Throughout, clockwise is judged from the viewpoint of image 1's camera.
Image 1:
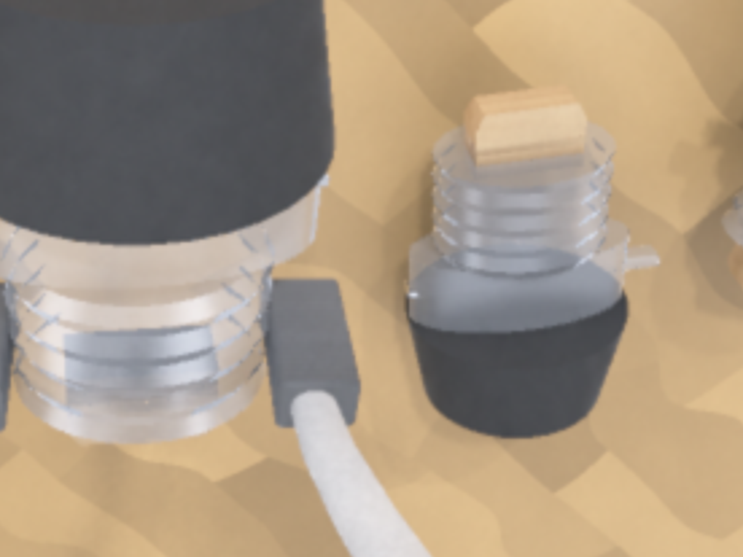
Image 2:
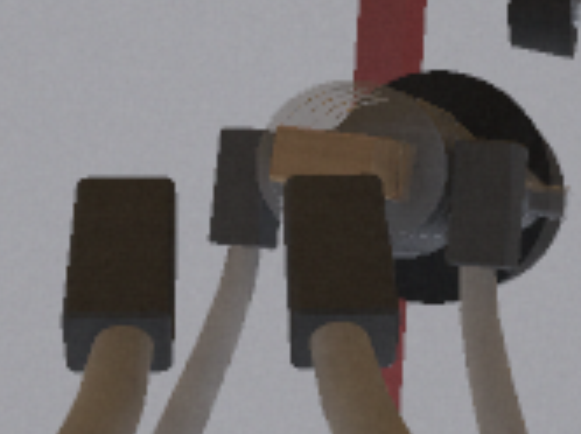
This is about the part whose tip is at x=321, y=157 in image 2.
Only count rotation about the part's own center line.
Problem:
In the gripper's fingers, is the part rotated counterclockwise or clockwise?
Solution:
counterclockwise
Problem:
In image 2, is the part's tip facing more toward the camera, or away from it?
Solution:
toward
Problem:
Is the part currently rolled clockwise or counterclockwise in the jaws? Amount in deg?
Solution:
4.3 deg counterclockwise
